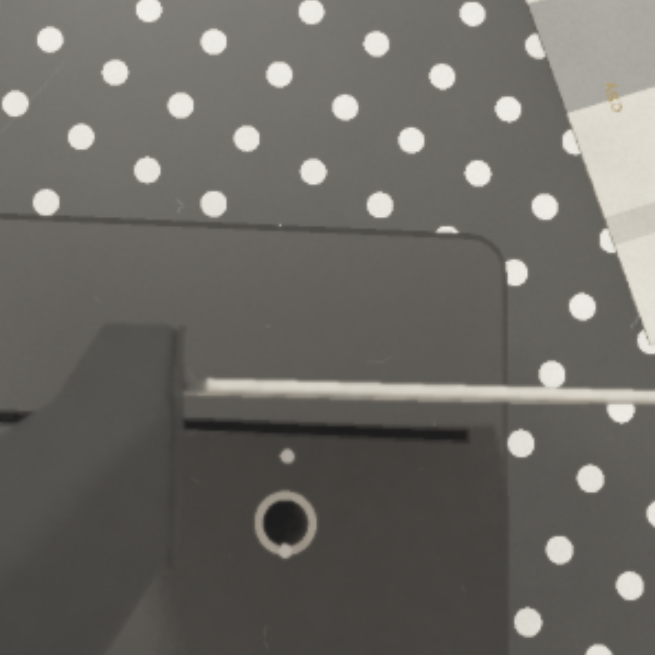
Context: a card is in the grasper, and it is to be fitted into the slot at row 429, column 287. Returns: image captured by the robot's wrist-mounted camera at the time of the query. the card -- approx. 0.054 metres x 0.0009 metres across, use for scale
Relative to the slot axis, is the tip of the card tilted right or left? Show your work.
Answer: Tip at (321, 395)
50 mm back along its center line: (412, 394)
If it were straight, that would be at (379, 391)
The difference has a component of 33.4 px right
At about 9.08 px/mm, that's 33.4 / 9.08 = 3.7 mm
Its back end leans asin(3.7 / 50) = 4° that way, so its tip points left
=> Left
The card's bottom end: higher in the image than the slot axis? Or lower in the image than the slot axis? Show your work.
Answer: Tip at (321, 395), slot at (287, 429)
Gap along the axis ≈ 8.7 mm
Pushed straight in, it lands at (313, 395)
Its miss has a component of 33.7 px up in the image
Scale that way ≈ 6.73 px/mm
Offset = 33.7 / 6.73 = 5.0 mm
=> Higher
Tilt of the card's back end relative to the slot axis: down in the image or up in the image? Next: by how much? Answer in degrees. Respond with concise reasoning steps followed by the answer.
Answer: Tip at (321, 395)
50 mm back along its center line: (412, 394)
If it were straight, that would be at (379, 391)
The difference has a component of 2.4 px down in the image
At about 9.27 px/mm, that's 2.4 / 9.27 = 0.3 mm
Its back end leans asin(0.3 / 50) = 0° that way
=> 0 deg
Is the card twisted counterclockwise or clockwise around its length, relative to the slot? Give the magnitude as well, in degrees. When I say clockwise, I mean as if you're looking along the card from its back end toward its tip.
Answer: Counterclockwise, 1 deg
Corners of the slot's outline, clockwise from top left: (113, 417), (461, 431), (461, 440), (113, 426)
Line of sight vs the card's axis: 12 deg
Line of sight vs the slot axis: 6 deg
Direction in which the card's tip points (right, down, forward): [-0.11, 0.17, 0.98]
